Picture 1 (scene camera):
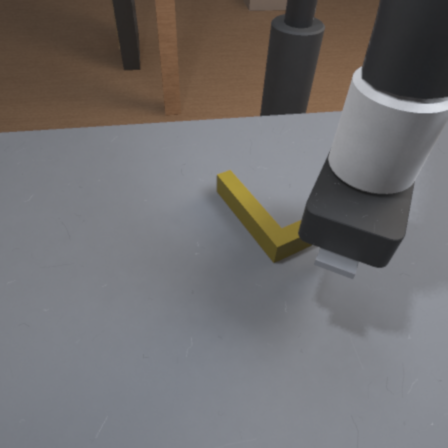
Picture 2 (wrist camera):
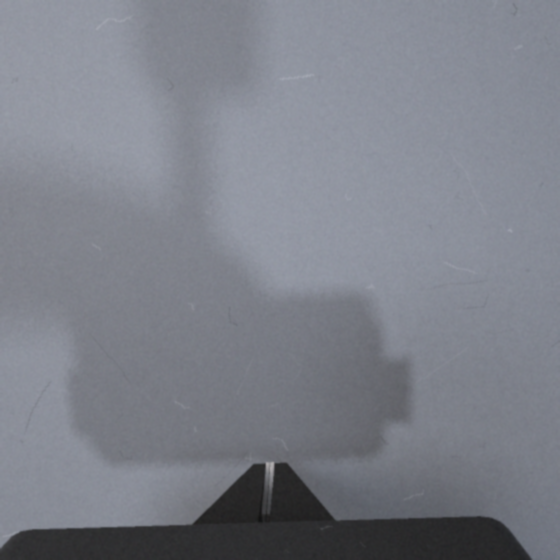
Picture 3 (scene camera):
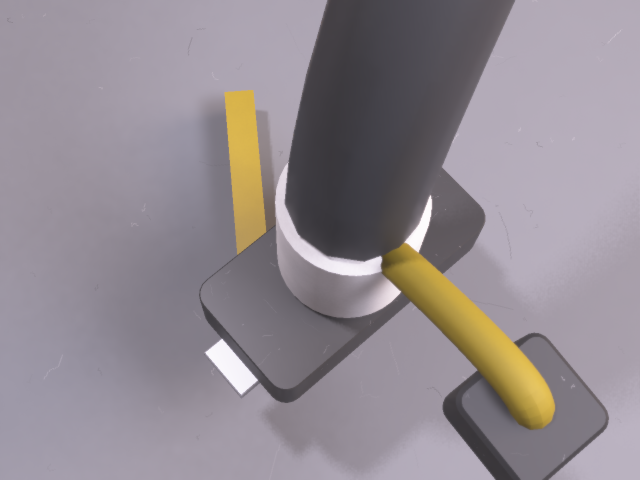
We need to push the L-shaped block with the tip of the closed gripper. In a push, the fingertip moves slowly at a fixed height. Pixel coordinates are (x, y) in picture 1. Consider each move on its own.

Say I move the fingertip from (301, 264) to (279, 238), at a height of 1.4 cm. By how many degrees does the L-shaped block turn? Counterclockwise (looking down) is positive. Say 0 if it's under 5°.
0

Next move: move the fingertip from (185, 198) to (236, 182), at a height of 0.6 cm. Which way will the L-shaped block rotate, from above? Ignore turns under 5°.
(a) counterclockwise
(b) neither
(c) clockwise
c

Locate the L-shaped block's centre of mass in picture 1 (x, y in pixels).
(259, 218)

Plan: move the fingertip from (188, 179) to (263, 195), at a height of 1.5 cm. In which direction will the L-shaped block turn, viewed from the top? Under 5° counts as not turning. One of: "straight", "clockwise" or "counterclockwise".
clockwise

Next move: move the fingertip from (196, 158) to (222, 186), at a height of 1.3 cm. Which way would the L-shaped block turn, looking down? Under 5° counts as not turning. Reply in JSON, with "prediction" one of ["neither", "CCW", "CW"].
{"prediction": "neither"}

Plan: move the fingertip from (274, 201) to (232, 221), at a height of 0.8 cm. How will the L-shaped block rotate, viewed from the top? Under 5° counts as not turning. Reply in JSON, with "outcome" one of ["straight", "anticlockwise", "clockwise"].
{"outcome": "anticlockwise"}

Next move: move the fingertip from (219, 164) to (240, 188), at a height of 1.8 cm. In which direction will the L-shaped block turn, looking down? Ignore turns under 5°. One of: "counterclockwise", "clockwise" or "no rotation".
no rotation

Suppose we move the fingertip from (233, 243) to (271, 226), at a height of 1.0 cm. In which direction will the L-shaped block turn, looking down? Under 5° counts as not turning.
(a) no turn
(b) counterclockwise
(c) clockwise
b

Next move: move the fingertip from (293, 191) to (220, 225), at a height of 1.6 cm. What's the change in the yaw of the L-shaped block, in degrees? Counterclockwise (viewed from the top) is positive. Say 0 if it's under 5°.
36

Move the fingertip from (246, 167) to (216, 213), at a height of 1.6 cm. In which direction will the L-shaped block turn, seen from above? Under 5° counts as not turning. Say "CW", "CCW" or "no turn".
CCW
